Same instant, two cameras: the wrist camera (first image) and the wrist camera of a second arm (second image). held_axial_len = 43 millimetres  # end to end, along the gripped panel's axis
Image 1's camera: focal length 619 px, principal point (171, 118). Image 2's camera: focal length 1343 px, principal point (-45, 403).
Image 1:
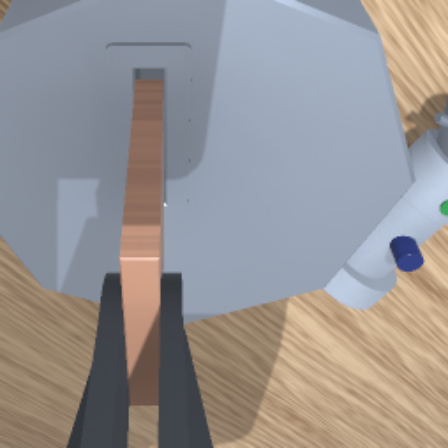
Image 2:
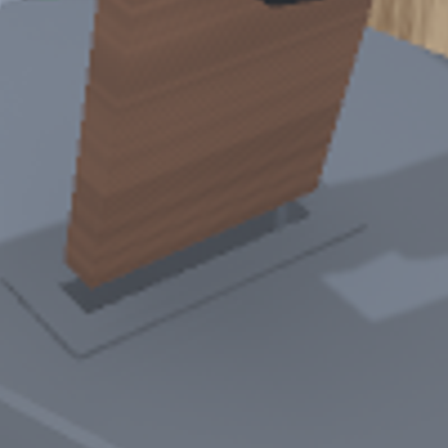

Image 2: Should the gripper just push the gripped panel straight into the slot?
Yes. It's lined up and straight, so push it straight in.
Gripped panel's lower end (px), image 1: (150, 151)
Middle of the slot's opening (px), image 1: (150, 142)
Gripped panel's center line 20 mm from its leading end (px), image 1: (147, 223)
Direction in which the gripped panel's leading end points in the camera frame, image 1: [0.00, -0.58, 0.82]
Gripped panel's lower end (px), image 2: (193, 226)
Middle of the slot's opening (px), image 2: (190, 245)
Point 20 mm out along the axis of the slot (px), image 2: (221, 106)
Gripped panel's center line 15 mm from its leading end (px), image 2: (216, 122)
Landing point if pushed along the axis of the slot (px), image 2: (189, 245)
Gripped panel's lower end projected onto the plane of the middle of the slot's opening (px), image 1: (151, 142)
